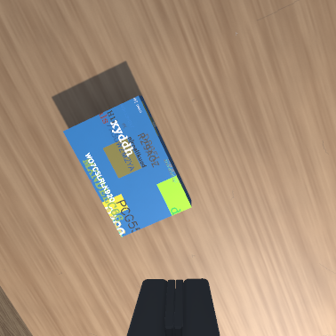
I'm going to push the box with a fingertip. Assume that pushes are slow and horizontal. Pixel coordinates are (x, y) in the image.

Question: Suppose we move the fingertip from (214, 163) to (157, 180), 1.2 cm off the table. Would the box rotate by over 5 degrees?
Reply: Yes.
